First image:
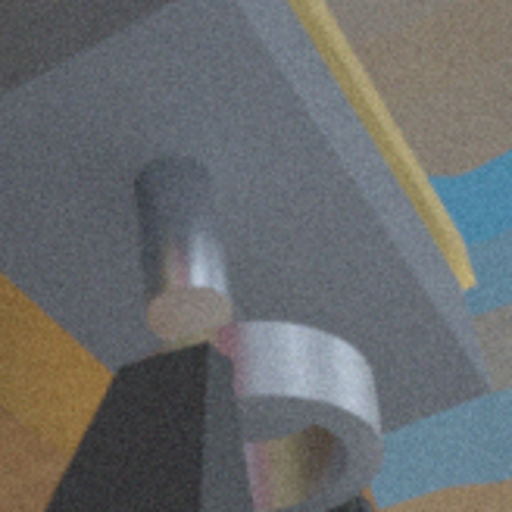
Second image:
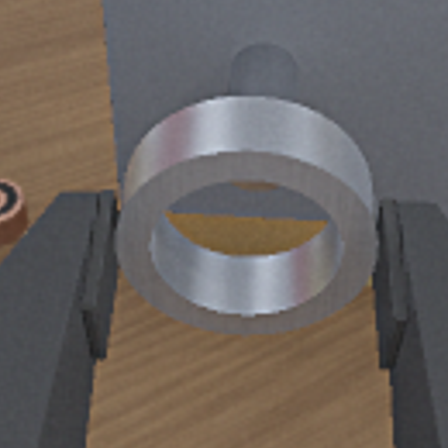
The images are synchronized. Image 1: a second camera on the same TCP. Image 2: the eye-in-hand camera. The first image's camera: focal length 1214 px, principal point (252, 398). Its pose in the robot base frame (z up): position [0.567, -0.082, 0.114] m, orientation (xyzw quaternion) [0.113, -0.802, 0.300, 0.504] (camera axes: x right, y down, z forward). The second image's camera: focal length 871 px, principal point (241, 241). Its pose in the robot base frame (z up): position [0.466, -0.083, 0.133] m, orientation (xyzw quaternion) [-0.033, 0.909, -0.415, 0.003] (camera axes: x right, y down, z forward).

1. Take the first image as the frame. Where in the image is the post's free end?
(189, 314)
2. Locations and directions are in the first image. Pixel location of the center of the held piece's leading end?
(246, 395)
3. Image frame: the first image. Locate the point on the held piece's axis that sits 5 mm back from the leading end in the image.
(250, 434)
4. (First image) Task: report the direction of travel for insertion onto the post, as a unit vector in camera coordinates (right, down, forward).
[-0.12, -0.79, 0.60]
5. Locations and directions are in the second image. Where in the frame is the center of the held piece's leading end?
(248, 195)
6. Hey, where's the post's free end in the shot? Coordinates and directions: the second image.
(256, 160)
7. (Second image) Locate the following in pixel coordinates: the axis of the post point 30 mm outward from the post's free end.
(243, 326)
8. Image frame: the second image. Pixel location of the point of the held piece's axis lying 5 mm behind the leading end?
(247, 226)
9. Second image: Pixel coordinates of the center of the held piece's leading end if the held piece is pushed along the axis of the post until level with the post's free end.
(254, 121)
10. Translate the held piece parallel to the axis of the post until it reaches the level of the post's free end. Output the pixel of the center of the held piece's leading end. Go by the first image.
(231, 292)
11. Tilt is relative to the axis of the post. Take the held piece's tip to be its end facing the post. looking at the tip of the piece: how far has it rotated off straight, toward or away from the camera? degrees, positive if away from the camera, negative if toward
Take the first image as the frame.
-4°
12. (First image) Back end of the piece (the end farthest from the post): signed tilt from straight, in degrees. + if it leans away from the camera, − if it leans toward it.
4°
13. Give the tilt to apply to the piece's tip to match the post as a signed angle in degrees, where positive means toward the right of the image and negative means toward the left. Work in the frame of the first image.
-3°
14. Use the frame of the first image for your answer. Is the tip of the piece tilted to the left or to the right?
The tip is tilted to the right.
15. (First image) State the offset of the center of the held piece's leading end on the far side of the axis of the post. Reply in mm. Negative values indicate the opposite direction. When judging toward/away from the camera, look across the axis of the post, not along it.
-3
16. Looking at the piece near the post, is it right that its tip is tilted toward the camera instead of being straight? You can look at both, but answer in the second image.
Yes
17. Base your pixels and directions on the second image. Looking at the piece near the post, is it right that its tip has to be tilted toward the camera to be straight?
No
